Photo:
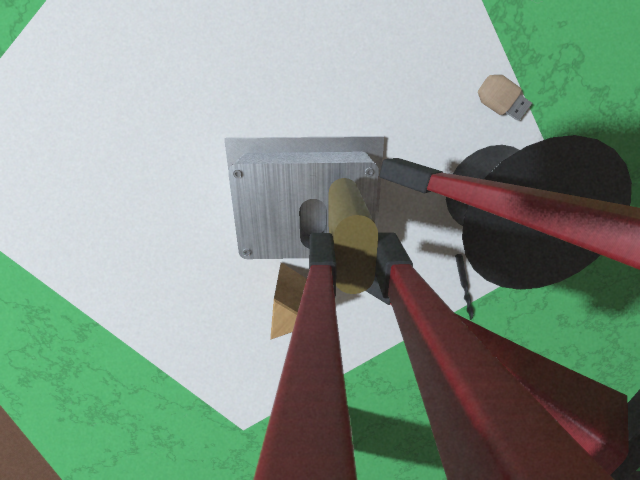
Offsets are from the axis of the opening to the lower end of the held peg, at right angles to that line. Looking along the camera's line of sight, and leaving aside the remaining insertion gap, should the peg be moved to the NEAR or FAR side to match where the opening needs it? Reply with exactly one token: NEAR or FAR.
FAR
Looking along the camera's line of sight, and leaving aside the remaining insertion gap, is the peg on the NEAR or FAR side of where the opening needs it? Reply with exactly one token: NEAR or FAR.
NEAR
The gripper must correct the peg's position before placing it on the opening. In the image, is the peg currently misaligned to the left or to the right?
To the right
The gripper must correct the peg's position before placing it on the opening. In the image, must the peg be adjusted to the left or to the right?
To the left
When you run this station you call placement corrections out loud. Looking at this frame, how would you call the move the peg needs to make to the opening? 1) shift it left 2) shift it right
1
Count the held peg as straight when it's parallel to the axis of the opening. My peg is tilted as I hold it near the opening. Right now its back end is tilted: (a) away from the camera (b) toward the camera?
b
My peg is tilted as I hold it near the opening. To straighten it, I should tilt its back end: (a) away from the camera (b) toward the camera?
a
